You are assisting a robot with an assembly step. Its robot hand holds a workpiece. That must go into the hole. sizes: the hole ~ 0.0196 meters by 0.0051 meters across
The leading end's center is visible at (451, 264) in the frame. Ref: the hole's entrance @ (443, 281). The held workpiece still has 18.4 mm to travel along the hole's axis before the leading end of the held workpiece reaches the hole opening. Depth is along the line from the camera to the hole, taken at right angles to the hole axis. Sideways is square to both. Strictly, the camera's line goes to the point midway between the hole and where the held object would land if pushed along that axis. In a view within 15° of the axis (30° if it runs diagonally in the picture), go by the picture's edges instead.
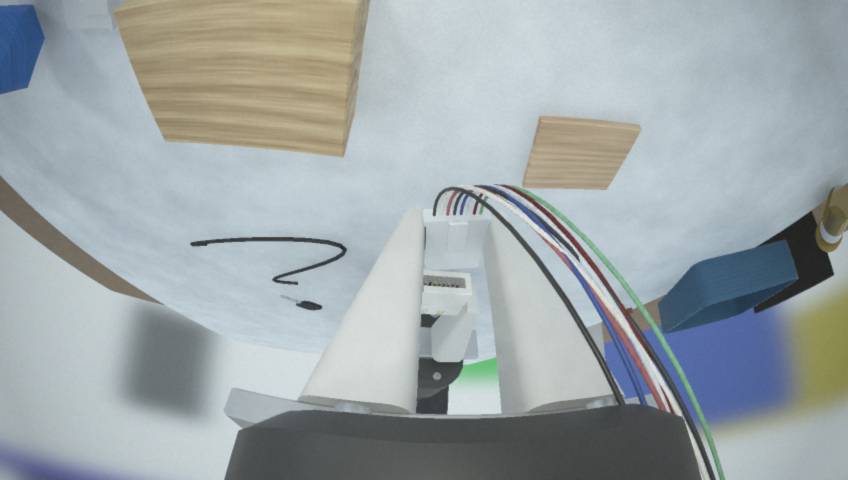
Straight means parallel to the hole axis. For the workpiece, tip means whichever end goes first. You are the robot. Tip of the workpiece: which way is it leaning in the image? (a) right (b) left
a

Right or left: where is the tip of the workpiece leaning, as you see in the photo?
right

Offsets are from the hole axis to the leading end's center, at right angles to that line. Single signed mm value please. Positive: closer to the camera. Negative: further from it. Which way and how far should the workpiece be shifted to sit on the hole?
-3.5

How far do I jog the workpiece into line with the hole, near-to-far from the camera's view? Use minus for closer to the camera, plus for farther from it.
+3.5 mm

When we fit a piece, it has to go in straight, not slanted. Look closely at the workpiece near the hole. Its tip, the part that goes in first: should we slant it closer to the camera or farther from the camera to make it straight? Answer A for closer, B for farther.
A

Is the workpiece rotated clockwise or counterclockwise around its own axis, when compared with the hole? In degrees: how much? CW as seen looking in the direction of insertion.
2° counterclockwise

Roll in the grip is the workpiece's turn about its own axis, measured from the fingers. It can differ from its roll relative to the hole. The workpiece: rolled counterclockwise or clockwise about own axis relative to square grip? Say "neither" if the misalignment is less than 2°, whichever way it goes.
Counterclockwise

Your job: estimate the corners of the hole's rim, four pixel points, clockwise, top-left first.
(420, 274), (465, 277), (466, 288), (420, 285)

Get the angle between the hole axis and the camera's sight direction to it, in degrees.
33

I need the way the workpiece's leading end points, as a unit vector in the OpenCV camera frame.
[0.00, 0.60, 0.80]

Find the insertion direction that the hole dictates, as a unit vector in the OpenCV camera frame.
[-0.19, 0.59, 0.79]

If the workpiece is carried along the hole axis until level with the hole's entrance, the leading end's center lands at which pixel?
(439, 287)
